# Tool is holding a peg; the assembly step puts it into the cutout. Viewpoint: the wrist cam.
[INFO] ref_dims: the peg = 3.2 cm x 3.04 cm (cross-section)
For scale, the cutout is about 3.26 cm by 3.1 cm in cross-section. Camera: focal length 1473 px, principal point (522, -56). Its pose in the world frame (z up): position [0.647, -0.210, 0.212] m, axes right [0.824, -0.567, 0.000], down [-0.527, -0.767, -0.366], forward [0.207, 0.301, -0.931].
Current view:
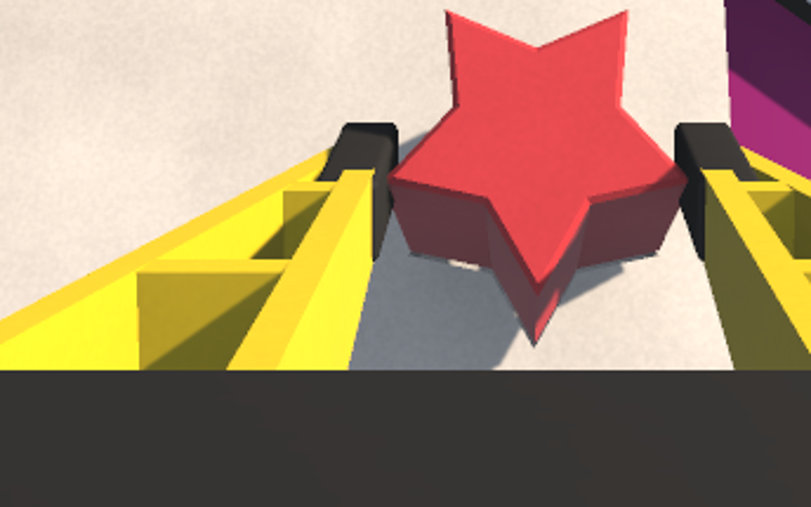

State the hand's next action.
It's lined up and straight, so guide it straight in.
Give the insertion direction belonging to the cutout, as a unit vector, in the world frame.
[0.00, 0.00, -1.00]
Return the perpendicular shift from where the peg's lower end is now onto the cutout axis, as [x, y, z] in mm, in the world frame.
[-0.1, 0.1, 0.0]
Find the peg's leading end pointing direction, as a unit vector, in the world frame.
[0.00, 0.00, -1.00]
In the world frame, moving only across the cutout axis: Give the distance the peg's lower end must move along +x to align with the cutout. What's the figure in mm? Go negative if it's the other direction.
-0.1
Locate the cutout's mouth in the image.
(533, 214)
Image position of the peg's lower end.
(534, 211)
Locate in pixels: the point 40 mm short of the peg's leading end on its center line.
(537, 136)
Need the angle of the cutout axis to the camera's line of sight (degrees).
11.1°
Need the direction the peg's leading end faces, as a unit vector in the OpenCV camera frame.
[0.00, 0.37, 0.93]
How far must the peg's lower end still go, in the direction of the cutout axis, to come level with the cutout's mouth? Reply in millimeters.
Unclear when looking along the axis: roughly 0 to 15 mm. A look from the side would help.
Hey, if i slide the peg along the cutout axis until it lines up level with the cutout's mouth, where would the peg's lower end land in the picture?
(534, 214)
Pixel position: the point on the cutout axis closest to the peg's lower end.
(533, 211)
